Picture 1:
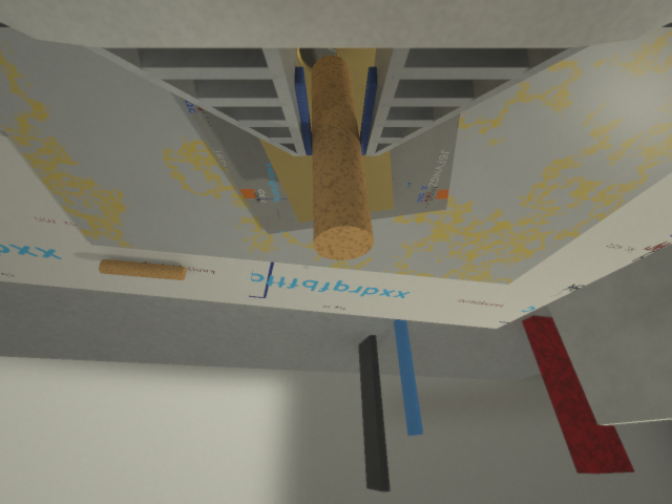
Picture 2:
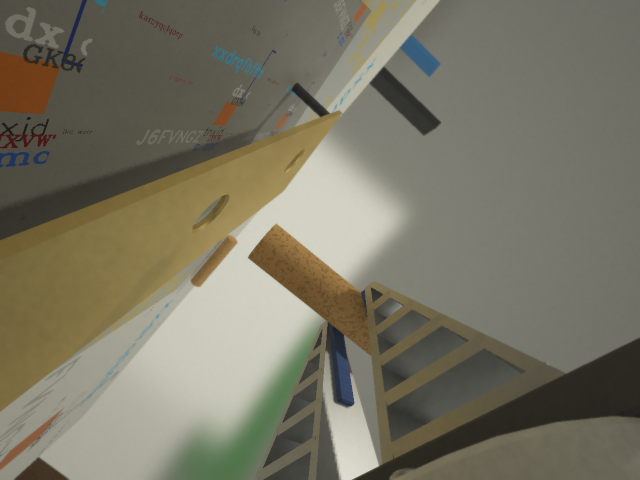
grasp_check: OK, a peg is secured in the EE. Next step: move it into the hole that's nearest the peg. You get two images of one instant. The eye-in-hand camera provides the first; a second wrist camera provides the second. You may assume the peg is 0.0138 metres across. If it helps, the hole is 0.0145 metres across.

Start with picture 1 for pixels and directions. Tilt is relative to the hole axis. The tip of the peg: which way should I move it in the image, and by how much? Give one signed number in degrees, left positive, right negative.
-2°

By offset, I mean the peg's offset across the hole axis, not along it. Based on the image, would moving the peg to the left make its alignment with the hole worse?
No

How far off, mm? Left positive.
-5 mm

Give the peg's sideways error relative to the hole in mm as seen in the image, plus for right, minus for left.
+5 mm
